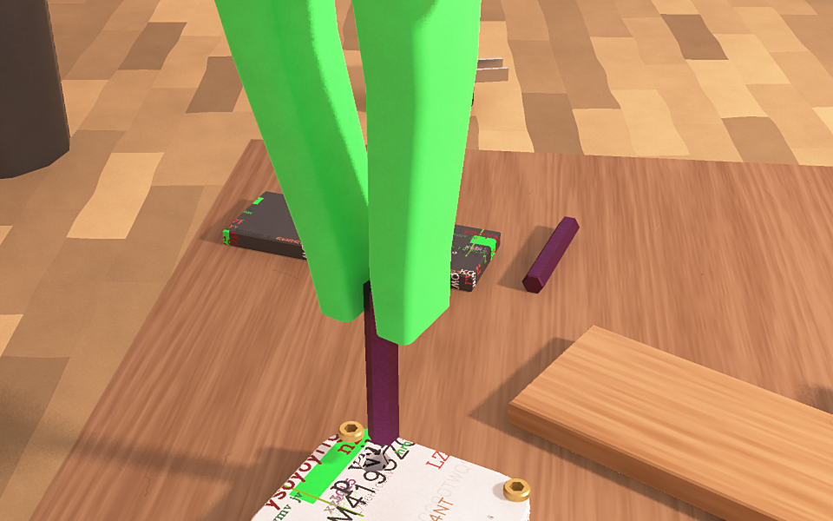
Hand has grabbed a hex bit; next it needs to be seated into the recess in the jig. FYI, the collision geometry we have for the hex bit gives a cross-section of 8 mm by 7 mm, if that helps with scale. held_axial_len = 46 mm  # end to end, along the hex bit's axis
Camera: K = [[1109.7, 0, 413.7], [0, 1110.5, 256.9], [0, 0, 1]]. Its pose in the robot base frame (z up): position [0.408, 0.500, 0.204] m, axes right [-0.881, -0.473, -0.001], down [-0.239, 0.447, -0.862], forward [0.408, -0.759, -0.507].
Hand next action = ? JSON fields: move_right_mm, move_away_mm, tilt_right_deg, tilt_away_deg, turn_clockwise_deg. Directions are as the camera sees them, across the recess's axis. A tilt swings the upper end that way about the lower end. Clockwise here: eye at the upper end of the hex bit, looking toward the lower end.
{"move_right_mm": -2.7, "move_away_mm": 1.9, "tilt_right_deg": 0, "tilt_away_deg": 0, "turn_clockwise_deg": -8}
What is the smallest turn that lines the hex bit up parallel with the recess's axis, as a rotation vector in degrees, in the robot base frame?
[0, 0, 0]
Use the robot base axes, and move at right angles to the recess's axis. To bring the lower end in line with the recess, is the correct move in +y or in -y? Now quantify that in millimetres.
-y, 0.2 mm
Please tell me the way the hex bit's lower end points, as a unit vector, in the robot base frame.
[0.00, 0.00, -1.00]
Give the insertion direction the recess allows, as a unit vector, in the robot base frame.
[0.00, 0.00, -1.00]
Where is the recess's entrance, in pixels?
[373, 460]
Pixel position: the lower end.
[383, 437]
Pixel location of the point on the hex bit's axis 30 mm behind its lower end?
[381, 339]
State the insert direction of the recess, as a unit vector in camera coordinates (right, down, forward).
[0.00, 0.86, 0.51]
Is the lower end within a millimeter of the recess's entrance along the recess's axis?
No
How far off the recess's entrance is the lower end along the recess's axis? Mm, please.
9.0 mm
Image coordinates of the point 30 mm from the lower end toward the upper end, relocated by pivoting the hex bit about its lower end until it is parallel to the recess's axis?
[381, 339]
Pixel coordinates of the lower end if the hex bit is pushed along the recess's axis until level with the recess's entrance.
[384, 464]
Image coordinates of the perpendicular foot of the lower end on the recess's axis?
[373, 433]
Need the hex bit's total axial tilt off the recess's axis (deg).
0°
